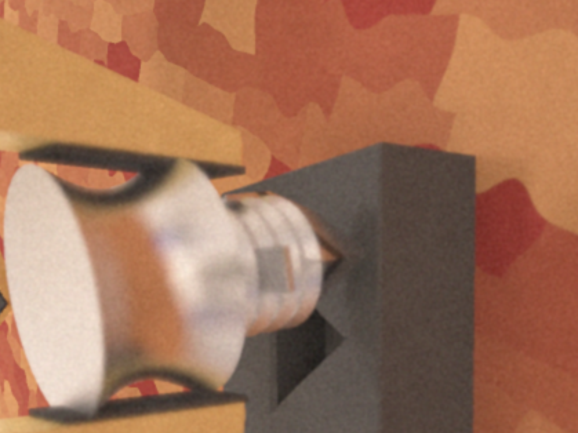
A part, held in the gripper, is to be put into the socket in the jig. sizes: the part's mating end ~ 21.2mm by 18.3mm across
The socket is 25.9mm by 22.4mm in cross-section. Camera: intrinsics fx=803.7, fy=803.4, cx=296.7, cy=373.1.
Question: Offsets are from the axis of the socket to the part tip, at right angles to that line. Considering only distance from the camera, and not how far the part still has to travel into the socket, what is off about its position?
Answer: It is too close to the camera

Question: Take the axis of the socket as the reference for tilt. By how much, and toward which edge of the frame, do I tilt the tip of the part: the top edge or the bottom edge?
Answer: 9.6° toward the bottom edge

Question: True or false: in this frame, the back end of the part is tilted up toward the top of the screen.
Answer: False

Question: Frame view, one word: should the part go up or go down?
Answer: down

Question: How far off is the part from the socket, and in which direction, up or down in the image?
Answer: 14.1 mm up

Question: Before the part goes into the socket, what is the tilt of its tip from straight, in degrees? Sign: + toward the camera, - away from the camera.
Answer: -2.9°

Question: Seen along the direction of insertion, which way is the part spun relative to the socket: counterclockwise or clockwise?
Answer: It's spun clockwise.

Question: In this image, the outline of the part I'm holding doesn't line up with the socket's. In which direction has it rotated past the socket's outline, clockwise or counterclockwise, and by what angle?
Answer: Clockwise, 2.8°.
